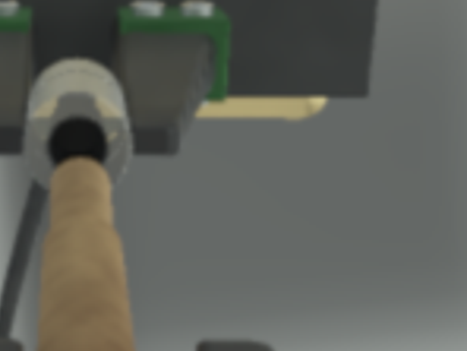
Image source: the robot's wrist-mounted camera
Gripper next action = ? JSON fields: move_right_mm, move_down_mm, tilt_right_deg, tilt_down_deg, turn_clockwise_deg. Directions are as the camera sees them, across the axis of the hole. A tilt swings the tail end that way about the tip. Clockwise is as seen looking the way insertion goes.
{"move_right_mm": 0.0, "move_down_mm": 1.3, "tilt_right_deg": -1, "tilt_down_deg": -13, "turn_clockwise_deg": 0}
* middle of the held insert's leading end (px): [79, 184]
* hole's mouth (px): [77, 147]
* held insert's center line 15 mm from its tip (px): [82, 262]
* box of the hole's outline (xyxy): [48, 118, 106, 176]
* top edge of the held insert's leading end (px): [80, 157]
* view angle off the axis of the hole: 12°
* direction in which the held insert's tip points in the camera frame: [0.00, -0.62, 0.78]
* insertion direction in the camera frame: [0.01, -0.43, 0.90]

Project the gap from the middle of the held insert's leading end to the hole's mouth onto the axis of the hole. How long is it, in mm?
Unclear from nearly end-on: roughly 11 to 27 mm. A side view would help.
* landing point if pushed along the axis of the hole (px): [78, 136]
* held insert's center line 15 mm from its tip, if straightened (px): [81, 227]
